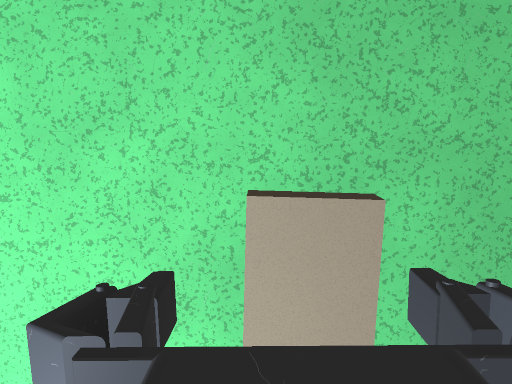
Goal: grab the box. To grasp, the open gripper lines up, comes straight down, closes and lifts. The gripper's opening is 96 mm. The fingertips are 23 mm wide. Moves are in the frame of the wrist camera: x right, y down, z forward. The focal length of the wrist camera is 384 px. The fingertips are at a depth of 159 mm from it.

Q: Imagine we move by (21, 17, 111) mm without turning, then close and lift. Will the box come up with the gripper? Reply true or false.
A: true
